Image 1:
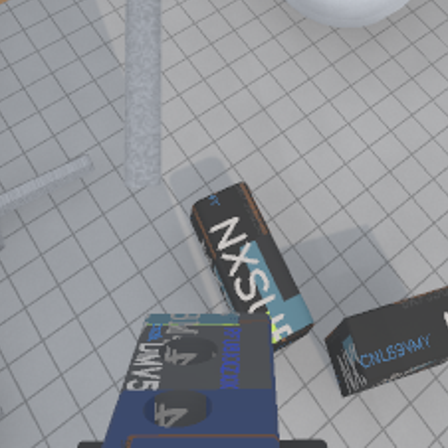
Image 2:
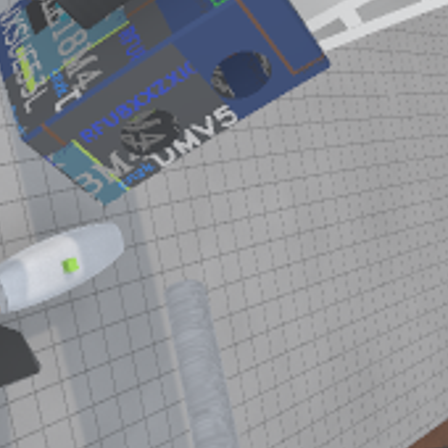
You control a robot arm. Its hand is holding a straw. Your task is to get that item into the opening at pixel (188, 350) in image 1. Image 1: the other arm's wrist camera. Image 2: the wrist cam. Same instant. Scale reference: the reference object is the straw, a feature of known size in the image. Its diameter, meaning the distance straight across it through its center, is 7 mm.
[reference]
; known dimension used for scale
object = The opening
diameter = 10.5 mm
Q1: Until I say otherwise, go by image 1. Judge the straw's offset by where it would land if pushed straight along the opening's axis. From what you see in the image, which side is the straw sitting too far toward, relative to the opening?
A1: The left

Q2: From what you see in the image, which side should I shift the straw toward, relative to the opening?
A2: The right

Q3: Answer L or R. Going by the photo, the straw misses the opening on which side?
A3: L

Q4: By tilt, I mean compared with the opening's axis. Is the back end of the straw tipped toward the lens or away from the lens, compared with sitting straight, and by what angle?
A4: Away from the lens, 8°

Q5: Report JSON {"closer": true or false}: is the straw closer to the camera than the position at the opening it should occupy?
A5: {"closer": false}

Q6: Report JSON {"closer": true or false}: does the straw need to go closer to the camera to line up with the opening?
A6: {"closer": true}
